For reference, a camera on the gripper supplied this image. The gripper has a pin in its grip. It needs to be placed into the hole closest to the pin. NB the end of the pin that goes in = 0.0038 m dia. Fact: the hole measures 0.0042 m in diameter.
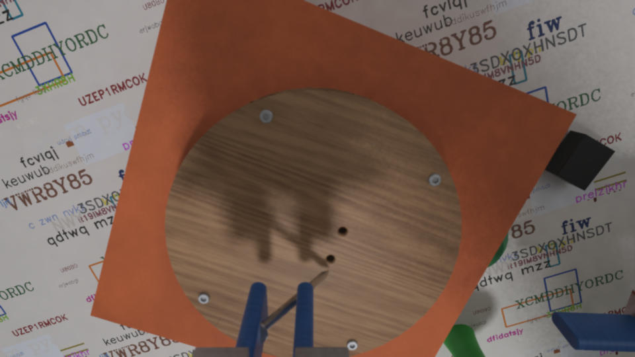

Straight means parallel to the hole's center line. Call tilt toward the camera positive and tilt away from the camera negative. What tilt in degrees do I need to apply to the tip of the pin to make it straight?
+7°
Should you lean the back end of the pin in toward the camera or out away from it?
away
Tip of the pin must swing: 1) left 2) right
1
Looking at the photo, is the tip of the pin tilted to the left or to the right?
To the right.
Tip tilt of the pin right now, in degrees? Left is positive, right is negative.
-30°
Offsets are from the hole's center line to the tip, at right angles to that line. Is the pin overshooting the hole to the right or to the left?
left
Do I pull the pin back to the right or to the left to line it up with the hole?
right
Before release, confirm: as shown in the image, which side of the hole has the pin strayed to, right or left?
Left
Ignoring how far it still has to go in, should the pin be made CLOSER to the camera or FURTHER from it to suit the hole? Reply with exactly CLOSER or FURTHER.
CLOSER
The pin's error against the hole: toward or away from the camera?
Away
